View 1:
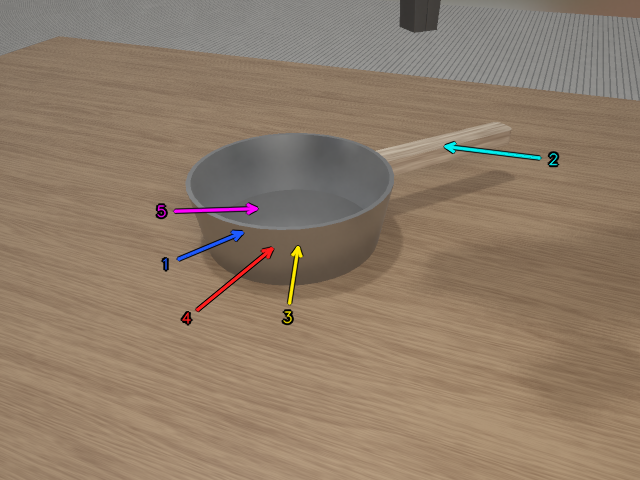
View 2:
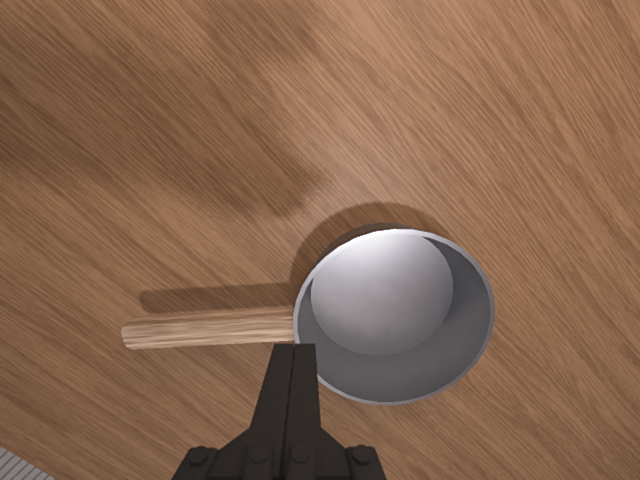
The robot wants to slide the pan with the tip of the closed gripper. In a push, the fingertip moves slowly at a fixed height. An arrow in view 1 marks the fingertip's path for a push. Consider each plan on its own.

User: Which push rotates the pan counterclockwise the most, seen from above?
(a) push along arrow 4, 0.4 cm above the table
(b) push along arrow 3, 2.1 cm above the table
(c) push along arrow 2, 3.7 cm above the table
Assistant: (c)
